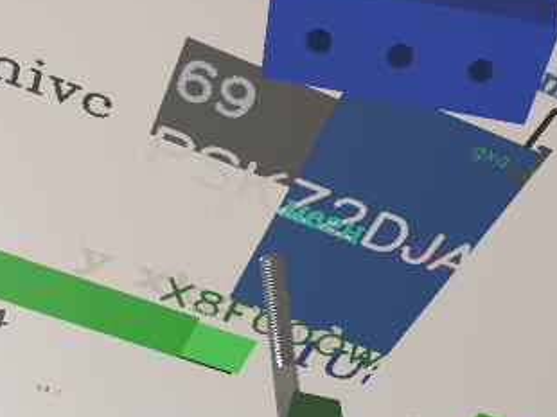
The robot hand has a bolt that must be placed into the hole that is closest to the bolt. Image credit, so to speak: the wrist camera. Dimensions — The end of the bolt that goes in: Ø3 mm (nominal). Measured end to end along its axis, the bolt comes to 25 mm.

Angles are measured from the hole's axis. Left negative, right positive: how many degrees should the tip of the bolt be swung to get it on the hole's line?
15°
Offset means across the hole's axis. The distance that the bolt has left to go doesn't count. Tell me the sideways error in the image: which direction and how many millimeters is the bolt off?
Left, 1.4 mm
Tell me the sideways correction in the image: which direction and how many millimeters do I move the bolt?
Right, 1.4 mm
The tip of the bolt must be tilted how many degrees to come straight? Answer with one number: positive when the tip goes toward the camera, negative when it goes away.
-21°
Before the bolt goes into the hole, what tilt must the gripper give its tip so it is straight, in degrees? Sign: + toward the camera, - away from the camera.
-21°
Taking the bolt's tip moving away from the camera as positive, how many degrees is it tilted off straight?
-21°
